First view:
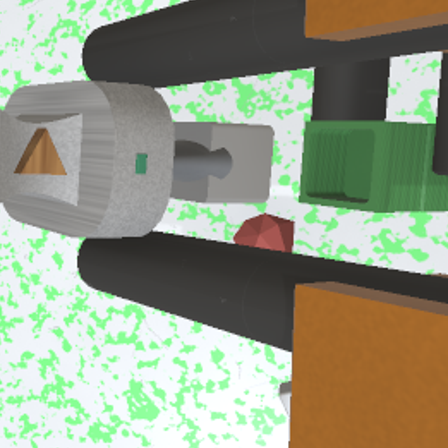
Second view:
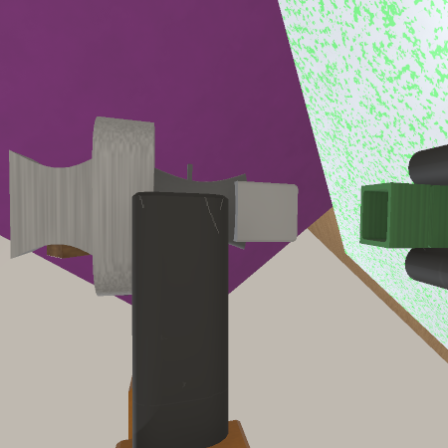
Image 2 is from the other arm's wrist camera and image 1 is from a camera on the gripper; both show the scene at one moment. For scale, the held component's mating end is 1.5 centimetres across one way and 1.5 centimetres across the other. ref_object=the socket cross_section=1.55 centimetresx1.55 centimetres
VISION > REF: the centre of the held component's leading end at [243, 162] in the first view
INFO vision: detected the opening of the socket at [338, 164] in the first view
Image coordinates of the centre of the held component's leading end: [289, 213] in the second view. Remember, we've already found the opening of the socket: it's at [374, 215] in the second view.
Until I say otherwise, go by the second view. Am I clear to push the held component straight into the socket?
Yes. It's lined up and straight, so push it straight in.
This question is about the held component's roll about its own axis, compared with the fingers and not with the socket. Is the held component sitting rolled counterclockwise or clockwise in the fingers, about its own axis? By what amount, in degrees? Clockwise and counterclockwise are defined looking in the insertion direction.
3° clockwise
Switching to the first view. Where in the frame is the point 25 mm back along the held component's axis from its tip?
[140, 159]
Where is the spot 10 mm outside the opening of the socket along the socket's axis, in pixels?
[304, 163]
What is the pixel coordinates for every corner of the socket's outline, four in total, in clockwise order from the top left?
[310, 127], [375, 128], [369, 204], [304, 196]
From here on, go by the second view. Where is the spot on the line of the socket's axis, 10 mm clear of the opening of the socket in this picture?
[344, 214]
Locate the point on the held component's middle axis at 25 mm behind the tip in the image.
[193, 210]
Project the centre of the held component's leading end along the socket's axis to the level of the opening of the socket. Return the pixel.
[374, 215]
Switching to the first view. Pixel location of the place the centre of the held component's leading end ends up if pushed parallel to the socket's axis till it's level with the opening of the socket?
[338, 164]
